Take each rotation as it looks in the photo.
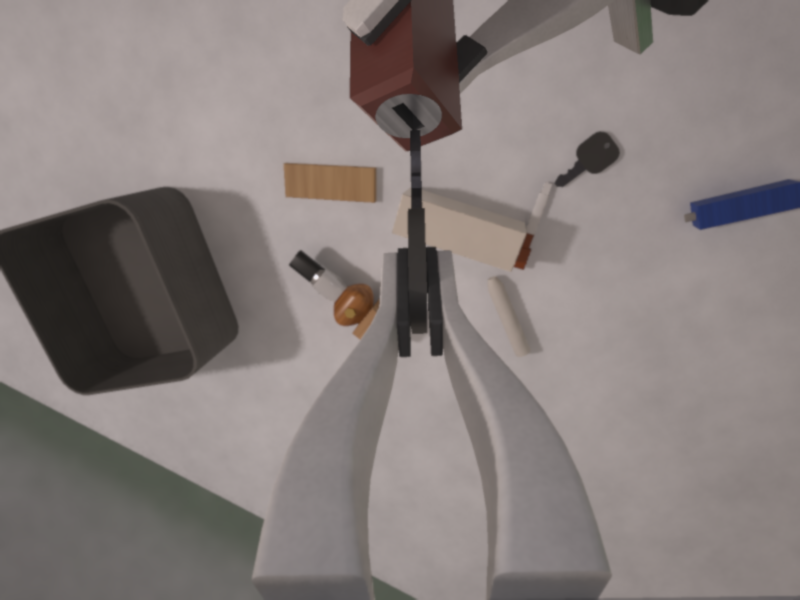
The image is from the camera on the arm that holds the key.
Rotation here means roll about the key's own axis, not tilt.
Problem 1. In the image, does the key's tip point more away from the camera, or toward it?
away
